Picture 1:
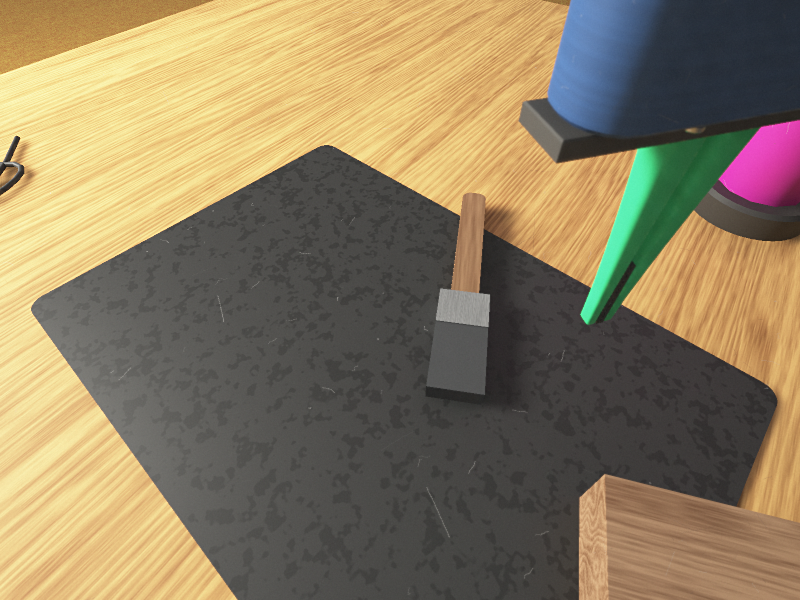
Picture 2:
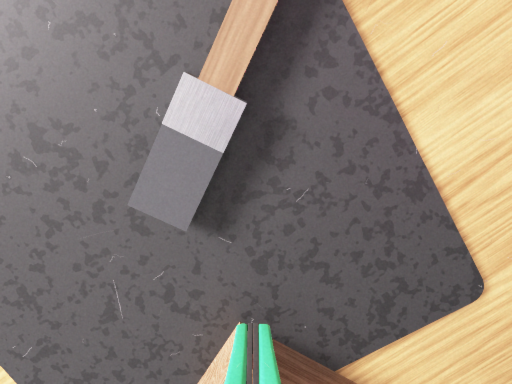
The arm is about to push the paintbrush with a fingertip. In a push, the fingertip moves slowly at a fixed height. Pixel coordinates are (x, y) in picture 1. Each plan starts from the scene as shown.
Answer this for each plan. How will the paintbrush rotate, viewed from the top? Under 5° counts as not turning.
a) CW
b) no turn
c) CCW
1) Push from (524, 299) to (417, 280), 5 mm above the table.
c
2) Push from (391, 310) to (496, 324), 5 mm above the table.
c
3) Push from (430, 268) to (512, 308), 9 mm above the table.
a
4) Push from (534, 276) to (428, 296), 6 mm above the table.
c
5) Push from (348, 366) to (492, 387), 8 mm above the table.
c
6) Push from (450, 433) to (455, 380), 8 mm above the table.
b
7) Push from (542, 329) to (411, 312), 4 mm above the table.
a
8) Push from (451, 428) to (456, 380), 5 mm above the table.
b
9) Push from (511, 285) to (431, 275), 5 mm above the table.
c
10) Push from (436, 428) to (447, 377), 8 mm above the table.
b
